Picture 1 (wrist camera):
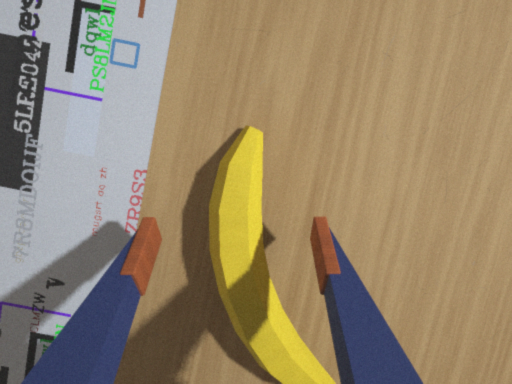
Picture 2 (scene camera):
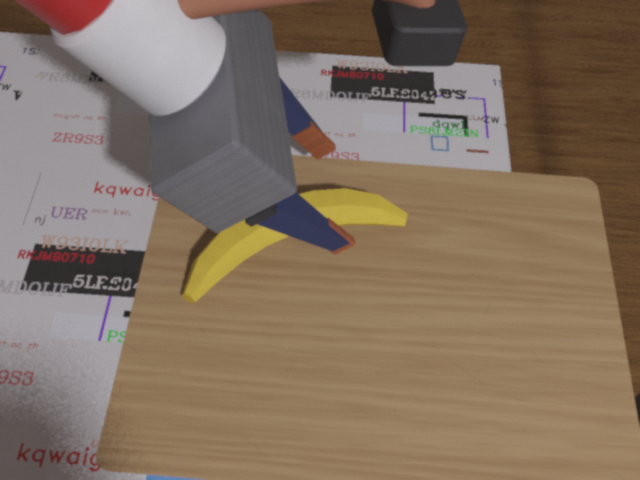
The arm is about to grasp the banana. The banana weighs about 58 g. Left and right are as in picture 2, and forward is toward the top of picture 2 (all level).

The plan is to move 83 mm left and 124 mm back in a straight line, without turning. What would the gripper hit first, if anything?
The banana
